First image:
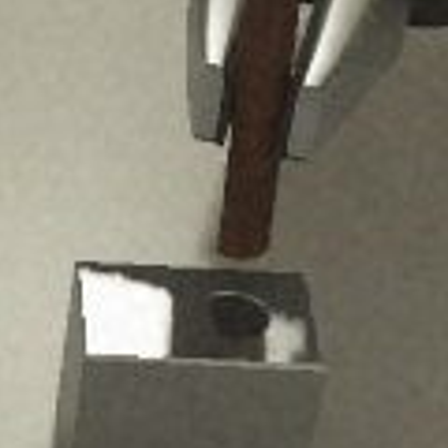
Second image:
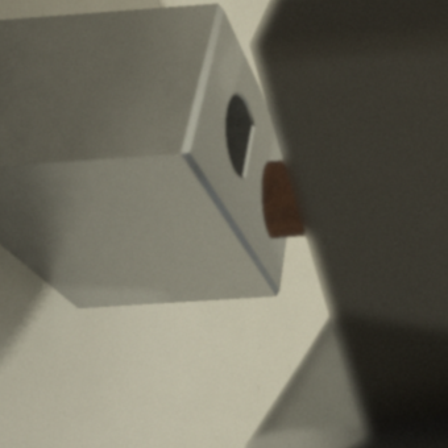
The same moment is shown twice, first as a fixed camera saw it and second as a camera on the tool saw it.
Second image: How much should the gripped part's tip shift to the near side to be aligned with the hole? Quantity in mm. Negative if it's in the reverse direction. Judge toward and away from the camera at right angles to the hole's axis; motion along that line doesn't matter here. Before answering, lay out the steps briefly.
The second image: tip at [271, 200], hole at [241, 135]
The first image: tip at [238, 240], hole at [234, 314]
Let g be the gap along the axis, d the offset away from the second image's camera, and s the offset downward in the second image
s ≈ 9.9 mm
In the second image it looks 3.4 mm out along the axis: 0.94 g + 0.33 d - 0.01 s = 3.4
In the first image it looks 13.4 mm out along the axis: 0.8 g - 0.45 d + 0.4 s = 13.4
Solving: g = 6.8 mm, d = -8.8 mm
Answer: -8.8
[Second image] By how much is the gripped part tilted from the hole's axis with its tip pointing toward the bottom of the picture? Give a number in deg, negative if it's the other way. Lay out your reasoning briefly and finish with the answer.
Tip at [271, 200]
10 mm back along its center line: [341, 194]
If it were straight, that would be at [340, 195]
The difference has a component of 0.5 px toward the top of the picture
At about 6.99 px/mm, that's 0.5 / 6.99 = 0.1 mm
Its tail end leans asin(0.1 / 10) = 1° that way, so its tip points toward the bottom of the picture
Answer: 1
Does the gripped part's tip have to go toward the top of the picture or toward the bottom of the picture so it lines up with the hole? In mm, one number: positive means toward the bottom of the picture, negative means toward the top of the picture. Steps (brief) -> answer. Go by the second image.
Tip at [271, 200], hole at [241, 135]
Gap along the axis ≈ 6.8 mm
Pushed straight in, it lands at [224, 203]
Its miss has a component of 66.4 px toward the bottom of the picture
Scale that way ≈ 6.69 px/mm
Offset = 66.4 / 6.69 = 9.9 mm
Answer: -9.9
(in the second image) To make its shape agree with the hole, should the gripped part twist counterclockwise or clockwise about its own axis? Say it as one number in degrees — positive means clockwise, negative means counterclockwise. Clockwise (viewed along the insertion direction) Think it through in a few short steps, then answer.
Across its tip, its midline runs from [265, 176] to [277, 222]
Matched to the hole, that would run from [264, 183] to [278, 216]
So it's rolled about 16° clockwise
Answer: -16
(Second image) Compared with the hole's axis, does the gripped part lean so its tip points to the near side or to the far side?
Near side
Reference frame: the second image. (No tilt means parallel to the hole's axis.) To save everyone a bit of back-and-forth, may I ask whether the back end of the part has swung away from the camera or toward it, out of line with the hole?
Away
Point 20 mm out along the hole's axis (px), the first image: [250, 224]
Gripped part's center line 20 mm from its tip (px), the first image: [249, 153]
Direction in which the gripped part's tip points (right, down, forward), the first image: [-0.04, 0.80, 0.59]
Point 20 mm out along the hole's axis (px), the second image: [369, 126]
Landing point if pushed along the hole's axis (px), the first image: [233, 270]
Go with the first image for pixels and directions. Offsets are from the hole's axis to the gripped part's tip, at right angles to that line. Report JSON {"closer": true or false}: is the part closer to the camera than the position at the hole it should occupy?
{"closer": false}
